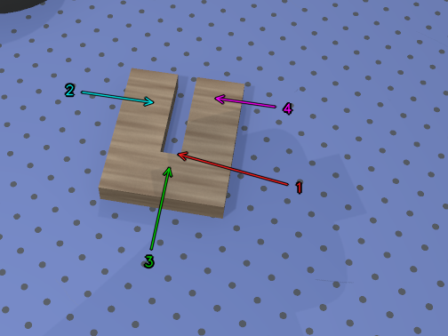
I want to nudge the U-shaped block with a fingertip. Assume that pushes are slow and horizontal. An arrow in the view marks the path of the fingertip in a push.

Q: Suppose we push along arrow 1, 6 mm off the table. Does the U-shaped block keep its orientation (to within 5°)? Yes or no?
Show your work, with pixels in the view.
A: The push goes from (287, 184) to (179, 154).
In the view, it goes mostly left.
The center of mass is at (174, 142).
The push's line passes below the center of mass.
Pushing left, below the center of mass, turns it clockwise.
Answer: No
